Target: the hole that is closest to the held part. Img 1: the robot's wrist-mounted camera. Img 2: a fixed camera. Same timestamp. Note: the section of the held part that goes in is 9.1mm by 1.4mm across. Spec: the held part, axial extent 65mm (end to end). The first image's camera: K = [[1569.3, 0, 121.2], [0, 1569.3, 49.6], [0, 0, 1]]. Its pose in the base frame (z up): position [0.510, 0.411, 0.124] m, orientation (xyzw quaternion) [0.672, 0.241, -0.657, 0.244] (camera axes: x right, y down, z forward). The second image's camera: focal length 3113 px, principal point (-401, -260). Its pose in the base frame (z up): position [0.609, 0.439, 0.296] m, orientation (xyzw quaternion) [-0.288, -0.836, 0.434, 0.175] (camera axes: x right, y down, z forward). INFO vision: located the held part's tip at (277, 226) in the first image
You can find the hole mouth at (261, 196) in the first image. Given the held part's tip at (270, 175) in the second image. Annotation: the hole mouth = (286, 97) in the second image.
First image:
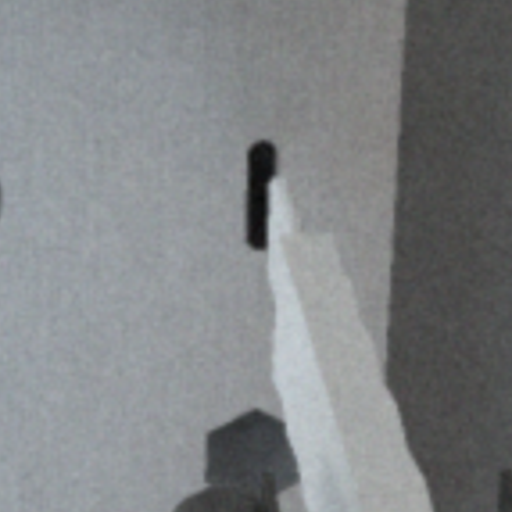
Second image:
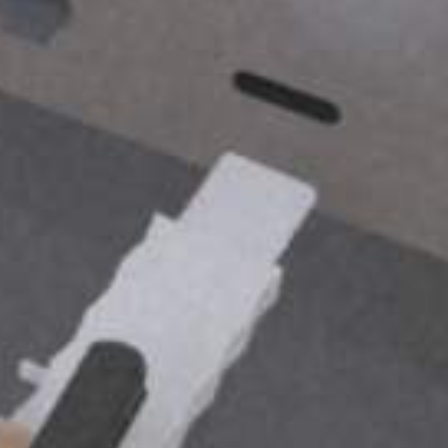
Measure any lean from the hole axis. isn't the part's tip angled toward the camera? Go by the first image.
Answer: yes

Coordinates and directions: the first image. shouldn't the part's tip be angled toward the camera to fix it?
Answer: no

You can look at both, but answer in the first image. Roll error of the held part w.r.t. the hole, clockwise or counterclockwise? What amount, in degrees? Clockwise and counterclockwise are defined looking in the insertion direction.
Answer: 0°

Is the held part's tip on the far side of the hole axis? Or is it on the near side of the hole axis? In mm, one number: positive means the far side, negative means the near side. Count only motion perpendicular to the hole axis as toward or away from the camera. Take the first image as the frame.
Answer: -2.2
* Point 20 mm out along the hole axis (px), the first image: (290, 307)
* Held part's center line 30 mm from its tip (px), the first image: (349, 461)
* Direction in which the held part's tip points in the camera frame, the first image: [-0.06, -0.38, 0.92]
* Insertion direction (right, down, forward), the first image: [-0.02, -0.32, 0.95]
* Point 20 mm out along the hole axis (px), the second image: (211, 225)
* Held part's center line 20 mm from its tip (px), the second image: (178, 312)
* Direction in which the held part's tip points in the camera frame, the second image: [0.54, -0.48, 0.69]
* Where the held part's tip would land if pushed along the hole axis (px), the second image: (309, 106)
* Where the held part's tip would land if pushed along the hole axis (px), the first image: (262, 171)
